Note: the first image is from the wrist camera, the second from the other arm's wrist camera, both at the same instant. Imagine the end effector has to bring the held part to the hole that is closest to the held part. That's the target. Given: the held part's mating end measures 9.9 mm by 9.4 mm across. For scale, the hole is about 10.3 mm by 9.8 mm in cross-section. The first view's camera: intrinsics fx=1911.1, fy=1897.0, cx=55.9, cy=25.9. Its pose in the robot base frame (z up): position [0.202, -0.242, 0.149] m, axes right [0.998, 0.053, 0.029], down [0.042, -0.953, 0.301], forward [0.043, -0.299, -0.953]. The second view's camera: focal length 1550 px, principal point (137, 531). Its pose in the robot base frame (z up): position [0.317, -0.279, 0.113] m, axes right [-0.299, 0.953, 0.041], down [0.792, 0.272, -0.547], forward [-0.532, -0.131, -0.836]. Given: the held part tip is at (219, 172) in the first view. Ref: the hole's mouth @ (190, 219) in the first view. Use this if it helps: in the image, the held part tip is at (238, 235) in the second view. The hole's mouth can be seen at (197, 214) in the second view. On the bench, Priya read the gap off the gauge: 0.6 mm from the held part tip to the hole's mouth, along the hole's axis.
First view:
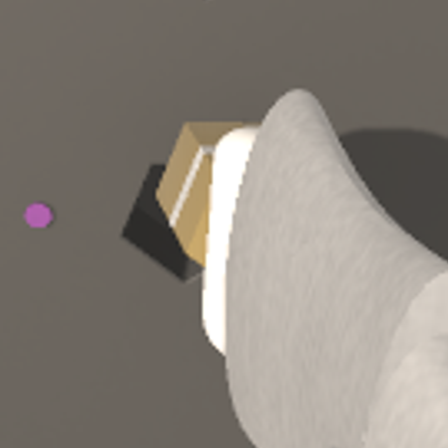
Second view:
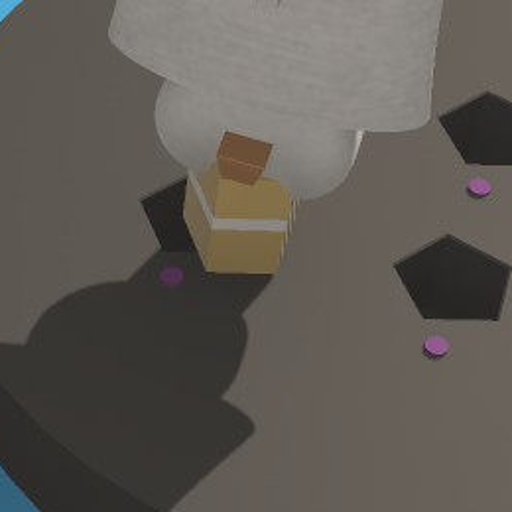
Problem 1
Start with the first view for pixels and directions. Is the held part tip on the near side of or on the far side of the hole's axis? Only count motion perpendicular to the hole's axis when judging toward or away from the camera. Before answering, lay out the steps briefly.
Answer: The first view: tip at (219, 172), hole at (190, 219)
The second view: tip at (238, 235), hole at (197, 214)
Let g be the gap along the axis, d the offset away from the first view's camera, and s the offset to the right in the first view
s ≈ 3.1 mm
In the first view it looks -3.0 mm out along the axis: 0.41 g + 0.91 d - 0.02 s = -3.0
In the second view it looks -1.5 mm out along the axis: 0.71 g - 0.08 d - 0.7 s = -1.5
Solving: g = 0.6 mm, d = -3.5 mm
Answer: Near side

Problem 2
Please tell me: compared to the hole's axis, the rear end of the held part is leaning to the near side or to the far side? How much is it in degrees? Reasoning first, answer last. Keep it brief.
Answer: Tip at (219, 172)
30 mm back along its center line: (321, 335)
If it were straight, that would be at (273, 354)
The difference has a component of 4.5 px to the near side
At about 14.5 px/mm, that's 4.5 / 14.5 = 0.3 mm
Its rear end leans asin(0.3 / 30) = 1° that way, so its tip points to the far side
Answer: 1° to the near side

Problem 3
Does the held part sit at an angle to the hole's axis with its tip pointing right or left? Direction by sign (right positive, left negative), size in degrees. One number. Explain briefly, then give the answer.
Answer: Tip at (219, 172)
30 mm back along its center line: (321, 335)
If it were straight, that would be at (273, 354)
The difference has a component of 51.9 px right
At about 16.32 px/mm, that's 51.9 / 16.32 = 3.2 mm
Its rear end leans asin(3.2 / 30) = 6° that way, so its tip points left
Answer: -6

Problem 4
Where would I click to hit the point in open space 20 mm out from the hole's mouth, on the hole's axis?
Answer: (218, 337)

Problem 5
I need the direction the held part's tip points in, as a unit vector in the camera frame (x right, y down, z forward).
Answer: [-0.13, -0.26, 0.96]

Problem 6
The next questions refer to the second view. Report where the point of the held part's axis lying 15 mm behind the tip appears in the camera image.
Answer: (259, 118)

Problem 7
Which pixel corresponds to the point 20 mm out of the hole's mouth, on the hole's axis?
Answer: (216, 32)

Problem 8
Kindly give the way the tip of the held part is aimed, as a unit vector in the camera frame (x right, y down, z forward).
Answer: [-0.05, 0.45, 0.89]

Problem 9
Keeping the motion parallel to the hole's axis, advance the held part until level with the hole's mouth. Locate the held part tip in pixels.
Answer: (238, 240)

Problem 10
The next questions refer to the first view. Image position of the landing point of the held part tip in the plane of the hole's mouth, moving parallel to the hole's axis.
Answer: (218, 169)

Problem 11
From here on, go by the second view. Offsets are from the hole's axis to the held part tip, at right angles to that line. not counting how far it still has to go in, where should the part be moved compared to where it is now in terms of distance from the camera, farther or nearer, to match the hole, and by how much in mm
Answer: farther, 2.6 mm

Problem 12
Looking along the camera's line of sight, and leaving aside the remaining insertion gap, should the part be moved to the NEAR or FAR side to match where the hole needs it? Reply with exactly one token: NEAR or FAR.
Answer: FAR
